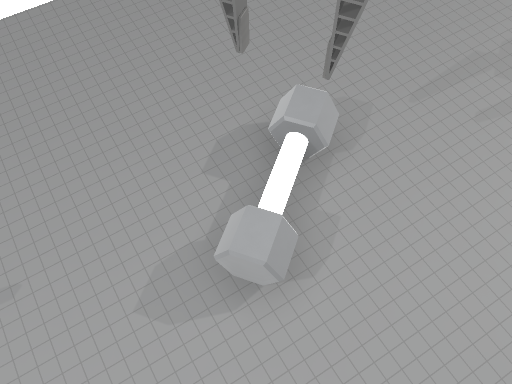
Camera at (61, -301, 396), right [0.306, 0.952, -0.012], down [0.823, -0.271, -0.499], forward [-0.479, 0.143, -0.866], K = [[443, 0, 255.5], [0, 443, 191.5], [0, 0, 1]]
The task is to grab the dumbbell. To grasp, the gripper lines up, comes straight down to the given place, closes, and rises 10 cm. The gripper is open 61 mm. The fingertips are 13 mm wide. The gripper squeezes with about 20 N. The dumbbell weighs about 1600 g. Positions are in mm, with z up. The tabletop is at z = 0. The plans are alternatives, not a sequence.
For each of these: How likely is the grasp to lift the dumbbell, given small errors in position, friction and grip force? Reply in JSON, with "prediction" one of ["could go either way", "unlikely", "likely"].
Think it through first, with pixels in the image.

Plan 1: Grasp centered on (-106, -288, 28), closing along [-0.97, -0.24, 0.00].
Open fingertips: (202, 214) and (234, 266)
Their height above the table: 28 mm
Way in: a finger hits the dumbbell at (240, 252).
Answer: {"prediction": "unlikely"}

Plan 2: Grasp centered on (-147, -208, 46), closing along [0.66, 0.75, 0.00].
Open fingertips: (257, 158) and (318, 180)
Their height above the table: 46 mm
Way in: clear.
Between the pads: nothing. They close 5 mm short of it.
Answer: {"prediction": "unlikely"}
